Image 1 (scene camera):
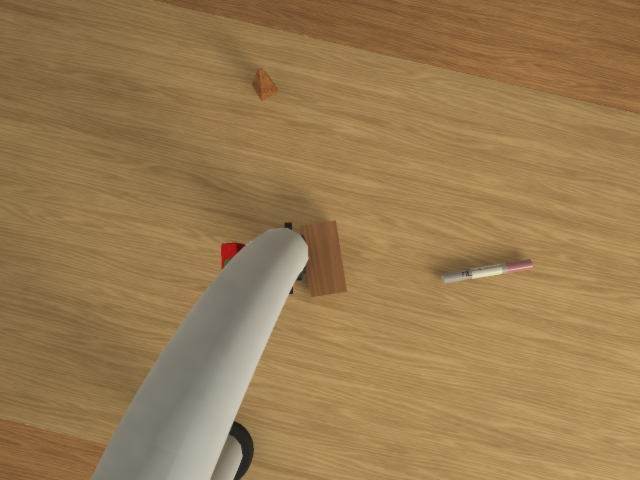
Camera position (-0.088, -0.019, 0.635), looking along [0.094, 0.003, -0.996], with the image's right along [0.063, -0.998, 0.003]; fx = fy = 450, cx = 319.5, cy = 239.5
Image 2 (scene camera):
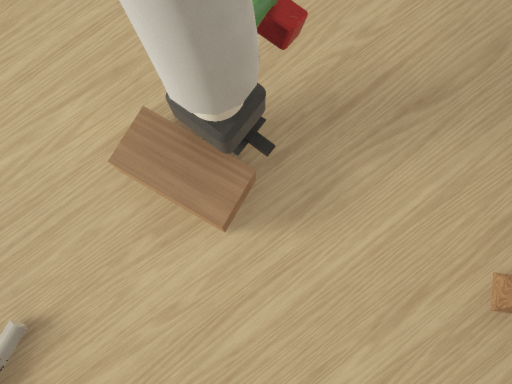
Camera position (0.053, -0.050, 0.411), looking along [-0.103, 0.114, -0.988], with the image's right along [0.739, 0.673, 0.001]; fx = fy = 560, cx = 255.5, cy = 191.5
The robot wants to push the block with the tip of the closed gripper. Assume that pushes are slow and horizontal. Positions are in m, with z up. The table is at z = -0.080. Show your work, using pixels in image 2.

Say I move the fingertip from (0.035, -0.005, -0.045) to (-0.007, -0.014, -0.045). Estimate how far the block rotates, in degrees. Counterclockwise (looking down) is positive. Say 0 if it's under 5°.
Center of mass: (185, 171)
Path: (276, 222) to (231, 196)
The line of the push goes through the center of mass.
That leaves almost no lever to turn it.
Answer: 0
